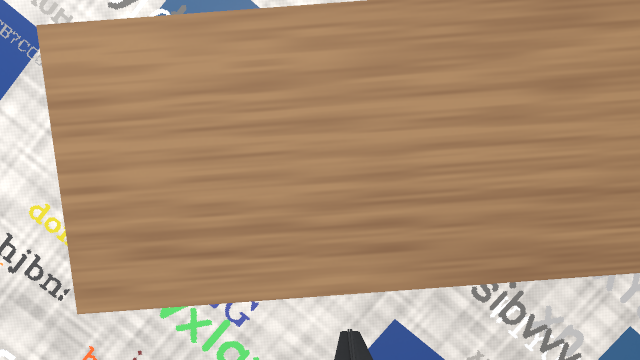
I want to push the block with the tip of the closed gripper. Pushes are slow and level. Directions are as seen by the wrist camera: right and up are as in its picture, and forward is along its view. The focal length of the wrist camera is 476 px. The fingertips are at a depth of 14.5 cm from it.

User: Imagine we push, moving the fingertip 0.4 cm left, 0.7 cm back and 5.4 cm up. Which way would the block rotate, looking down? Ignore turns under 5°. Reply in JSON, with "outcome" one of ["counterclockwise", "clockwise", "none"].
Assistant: {"outcome": "none"}
